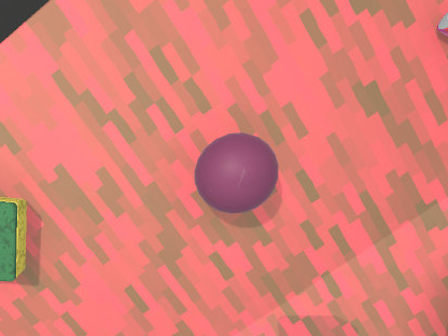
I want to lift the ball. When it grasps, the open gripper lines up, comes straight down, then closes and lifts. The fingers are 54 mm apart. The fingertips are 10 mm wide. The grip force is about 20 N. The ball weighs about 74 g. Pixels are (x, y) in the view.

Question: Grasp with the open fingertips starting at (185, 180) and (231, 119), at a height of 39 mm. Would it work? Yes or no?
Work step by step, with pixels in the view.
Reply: Way in: clear.
The fingers overlap it by 9 mm from their tips.
They meet a corner or a slope.
That's too steep for friction to hold.
Answer: No
